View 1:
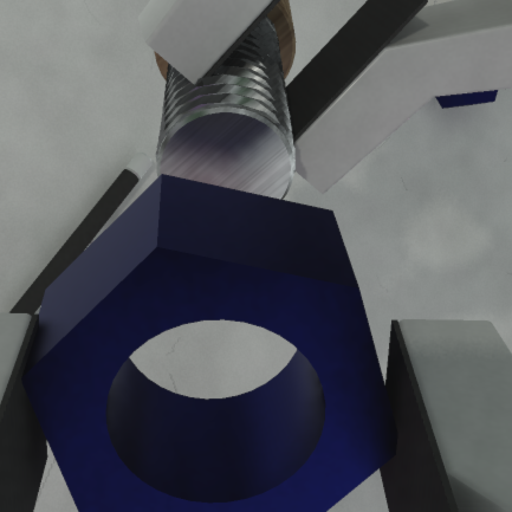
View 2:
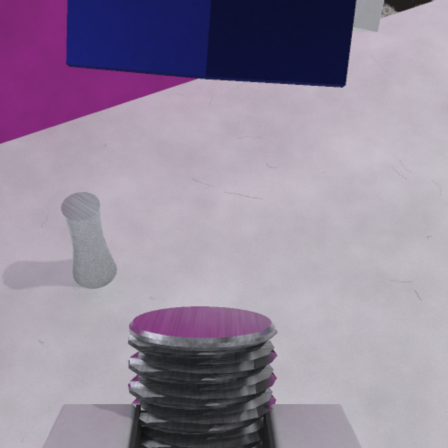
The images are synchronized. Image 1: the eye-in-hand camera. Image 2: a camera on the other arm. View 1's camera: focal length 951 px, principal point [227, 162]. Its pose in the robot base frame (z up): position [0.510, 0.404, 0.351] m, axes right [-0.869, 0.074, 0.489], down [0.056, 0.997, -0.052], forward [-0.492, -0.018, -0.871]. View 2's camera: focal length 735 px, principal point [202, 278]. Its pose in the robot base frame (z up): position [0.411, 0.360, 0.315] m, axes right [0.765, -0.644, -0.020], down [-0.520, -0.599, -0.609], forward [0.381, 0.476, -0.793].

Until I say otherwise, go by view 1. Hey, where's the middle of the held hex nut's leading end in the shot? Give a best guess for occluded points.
[211, 320]
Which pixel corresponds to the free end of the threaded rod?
[225, 170]
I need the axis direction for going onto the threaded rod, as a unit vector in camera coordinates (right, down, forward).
[0.00, -0.49, 0.87]
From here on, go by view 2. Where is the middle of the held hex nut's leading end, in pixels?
[206, 75]
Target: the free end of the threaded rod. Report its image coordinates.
[202, 320]
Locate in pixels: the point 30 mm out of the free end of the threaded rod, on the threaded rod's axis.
[203, 84]
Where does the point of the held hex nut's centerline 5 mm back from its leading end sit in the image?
[209, 33]
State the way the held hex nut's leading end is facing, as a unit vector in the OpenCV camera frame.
[-0.07, 0.96, 0.29]
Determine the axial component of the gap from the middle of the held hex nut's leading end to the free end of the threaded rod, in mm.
31.3
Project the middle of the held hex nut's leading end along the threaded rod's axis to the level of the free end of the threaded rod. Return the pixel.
[204, 317]
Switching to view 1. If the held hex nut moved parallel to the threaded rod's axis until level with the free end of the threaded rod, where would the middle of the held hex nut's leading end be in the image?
[214, 178]
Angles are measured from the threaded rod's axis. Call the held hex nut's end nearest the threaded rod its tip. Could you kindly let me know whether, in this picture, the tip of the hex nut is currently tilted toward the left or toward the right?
The tip is tilted toward the left.
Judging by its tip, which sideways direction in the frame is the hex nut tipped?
Left
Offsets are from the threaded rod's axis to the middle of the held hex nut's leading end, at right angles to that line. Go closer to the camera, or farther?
Closer.
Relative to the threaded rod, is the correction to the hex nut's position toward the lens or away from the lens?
Toward the lens
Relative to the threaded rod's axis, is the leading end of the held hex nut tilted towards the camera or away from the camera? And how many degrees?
7.6° away
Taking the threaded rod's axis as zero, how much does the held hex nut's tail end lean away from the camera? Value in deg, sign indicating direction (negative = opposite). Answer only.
-7.6
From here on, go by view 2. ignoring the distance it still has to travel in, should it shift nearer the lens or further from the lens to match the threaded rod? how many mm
nearer the lens, 1.9 mm
